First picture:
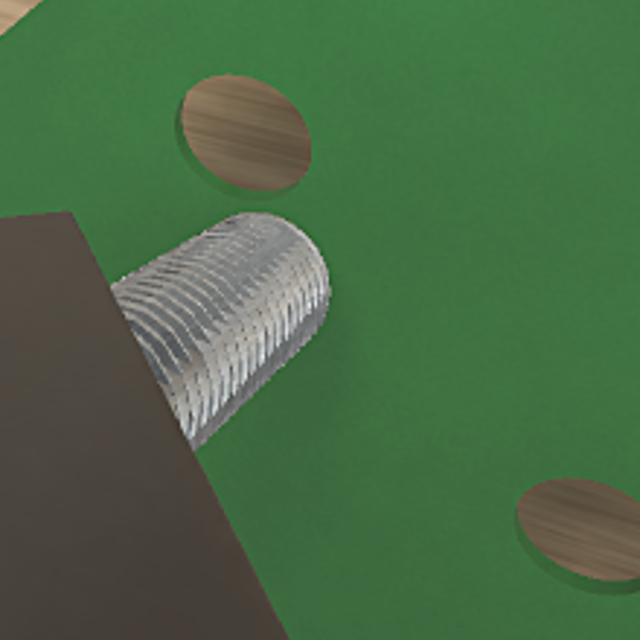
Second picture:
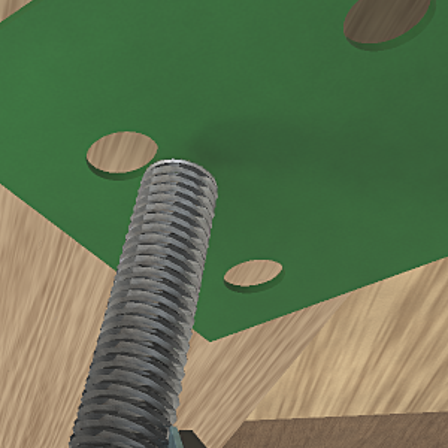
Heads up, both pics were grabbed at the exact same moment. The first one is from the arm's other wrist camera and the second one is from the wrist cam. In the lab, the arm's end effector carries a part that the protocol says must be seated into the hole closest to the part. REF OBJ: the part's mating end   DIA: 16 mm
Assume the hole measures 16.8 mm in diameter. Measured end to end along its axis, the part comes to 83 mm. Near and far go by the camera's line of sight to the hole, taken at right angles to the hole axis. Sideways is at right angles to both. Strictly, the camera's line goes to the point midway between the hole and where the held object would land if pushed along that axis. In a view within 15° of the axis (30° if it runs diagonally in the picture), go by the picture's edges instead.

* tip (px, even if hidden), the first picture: (262, 280)
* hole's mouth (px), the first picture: (241, 138)
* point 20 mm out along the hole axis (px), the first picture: (181, 226)
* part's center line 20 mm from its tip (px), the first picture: (200, 328)
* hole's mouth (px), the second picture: (122, 157)
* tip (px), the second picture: (180, 182)
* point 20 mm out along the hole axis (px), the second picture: (133, 227)
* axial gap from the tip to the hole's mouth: 1.29 cm
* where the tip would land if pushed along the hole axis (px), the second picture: (170, 138)
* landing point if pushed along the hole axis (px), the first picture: (296, 220)
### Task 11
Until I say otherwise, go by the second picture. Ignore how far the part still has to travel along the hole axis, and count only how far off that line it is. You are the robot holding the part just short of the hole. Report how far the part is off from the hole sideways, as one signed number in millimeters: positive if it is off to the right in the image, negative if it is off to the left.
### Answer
+11.3 mm
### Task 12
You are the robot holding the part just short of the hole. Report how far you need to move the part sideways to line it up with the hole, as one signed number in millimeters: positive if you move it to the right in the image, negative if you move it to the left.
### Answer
-11.3 mm
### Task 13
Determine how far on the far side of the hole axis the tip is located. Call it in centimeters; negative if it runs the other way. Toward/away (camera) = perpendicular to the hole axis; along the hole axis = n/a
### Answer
-0.35
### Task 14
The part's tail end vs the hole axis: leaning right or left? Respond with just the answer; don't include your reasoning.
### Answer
left
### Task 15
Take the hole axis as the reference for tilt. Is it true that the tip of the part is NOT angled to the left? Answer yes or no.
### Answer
yes
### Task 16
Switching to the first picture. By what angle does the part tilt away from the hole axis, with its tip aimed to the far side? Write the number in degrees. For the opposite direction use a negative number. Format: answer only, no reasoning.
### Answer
17
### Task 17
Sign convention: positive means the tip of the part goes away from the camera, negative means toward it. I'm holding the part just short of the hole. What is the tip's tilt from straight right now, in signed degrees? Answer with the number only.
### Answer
17
